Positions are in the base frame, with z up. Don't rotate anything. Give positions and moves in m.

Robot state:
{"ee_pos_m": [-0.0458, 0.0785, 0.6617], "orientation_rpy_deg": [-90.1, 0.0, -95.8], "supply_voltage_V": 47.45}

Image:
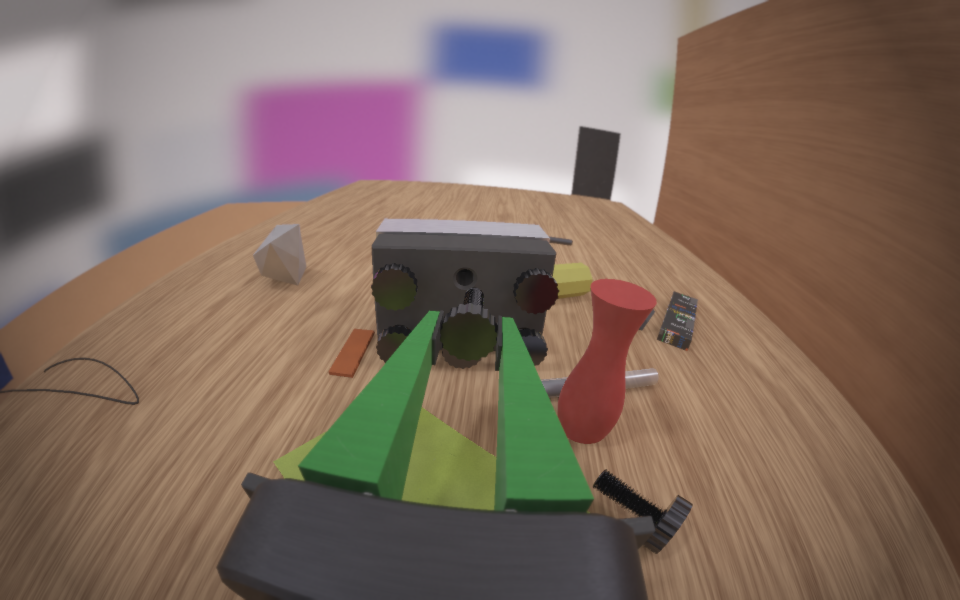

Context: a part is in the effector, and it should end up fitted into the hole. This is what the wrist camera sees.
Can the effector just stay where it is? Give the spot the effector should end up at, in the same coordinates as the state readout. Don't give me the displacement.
[-0.0458, 0.0785, 0.6617]
